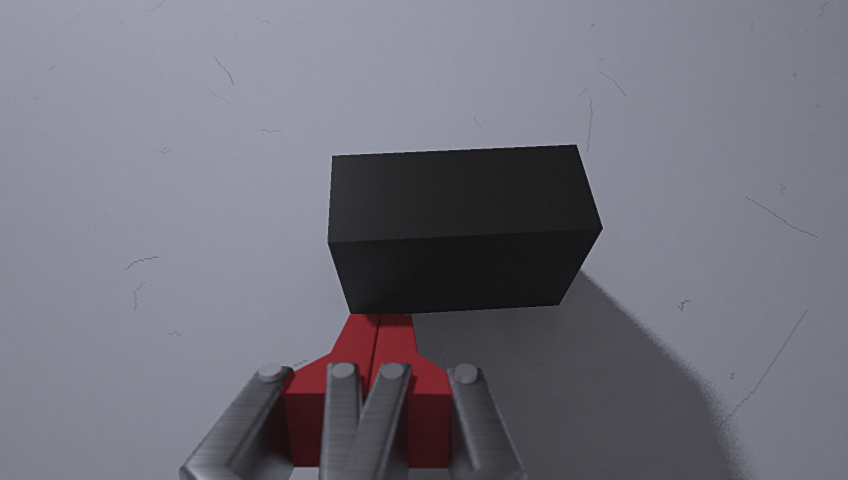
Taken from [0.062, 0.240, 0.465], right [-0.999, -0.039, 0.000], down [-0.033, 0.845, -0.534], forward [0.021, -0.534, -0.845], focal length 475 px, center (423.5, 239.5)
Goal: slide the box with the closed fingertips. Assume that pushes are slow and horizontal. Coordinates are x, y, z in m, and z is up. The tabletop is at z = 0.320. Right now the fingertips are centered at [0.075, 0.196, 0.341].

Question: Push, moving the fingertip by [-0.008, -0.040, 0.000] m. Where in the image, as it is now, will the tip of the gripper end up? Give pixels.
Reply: [416, 225]

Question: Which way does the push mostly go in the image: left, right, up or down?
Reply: up

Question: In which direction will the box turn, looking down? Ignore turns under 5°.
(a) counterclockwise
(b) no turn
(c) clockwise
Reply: c
